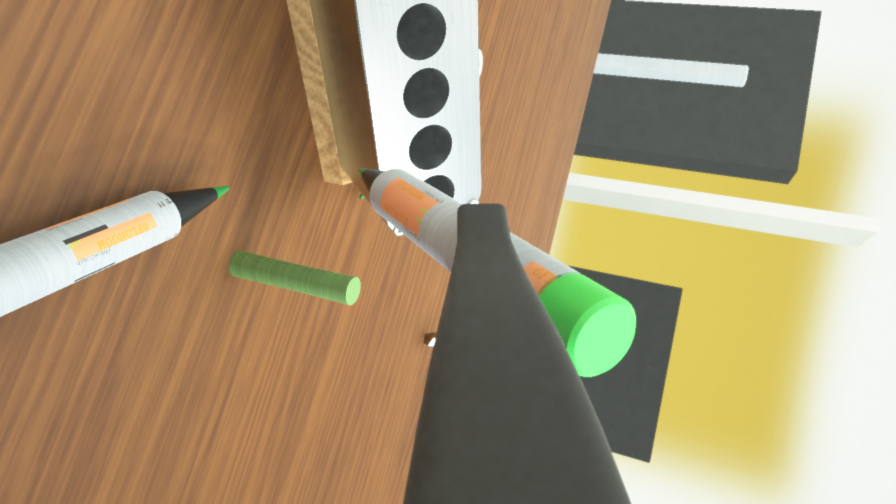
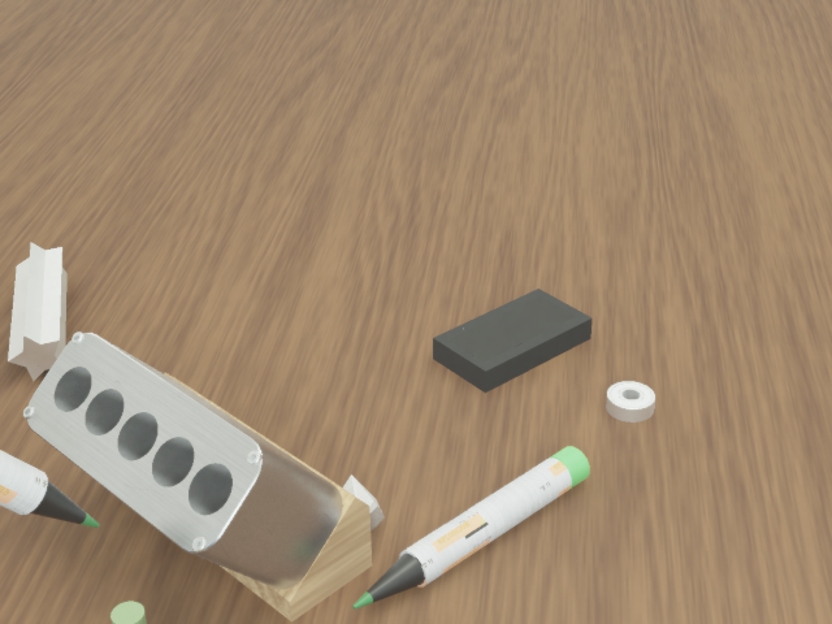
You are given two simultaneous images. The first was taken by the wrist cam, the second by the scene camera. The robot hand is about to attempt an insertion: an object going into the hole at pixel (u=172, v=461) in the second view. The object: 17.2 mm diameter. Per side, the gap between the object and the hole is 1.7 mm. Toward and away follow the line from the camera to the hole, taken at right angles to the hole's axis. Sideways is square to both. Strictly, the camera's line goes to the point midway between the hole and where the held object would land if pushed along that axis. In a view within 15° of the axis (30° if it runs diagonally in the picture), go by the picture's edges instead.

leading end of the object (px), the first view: [360, 170]
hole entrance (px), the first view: [430, 147]
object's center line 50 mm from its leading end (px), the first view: [415, 208]
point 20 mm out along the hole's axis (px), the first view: [453, 167]
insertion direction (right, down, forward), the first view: [-0.48, -0.52, 0.71]
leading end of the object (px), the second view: [97, 525]
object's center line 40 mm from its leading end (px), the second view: [15, 485]
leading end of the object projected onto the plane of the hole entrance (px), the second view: [116, 533]
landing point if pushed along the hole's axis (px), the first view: [350, 159]

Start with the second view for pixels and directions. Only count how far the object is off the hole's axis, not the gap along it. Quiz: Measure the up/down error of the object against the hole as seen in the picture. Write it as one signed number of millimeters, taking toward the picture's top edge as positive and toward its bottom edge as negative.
-33.6 mm

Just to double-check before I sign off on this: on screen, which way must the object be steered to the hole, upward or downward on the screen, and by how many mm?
Upward, 33.6 mm

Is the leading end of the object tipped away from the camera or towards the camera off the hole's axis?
towards

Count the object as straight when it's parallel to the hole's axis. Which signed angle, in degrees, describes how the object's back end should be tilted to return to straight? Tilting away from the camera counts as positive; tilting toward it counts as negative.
-11°

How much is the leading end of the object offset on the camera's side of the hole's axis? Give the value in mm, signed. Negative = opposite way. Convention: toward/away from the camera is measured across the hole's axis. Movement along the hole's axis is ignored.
-10.7

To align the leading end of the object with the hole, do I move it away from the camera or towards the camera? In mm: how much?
towards, 10.7 mm

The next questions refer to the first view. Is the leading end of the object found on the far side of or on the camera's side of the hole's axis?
camera's side

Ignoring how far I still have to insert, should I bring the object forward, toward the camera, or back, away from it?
I should bring it back.
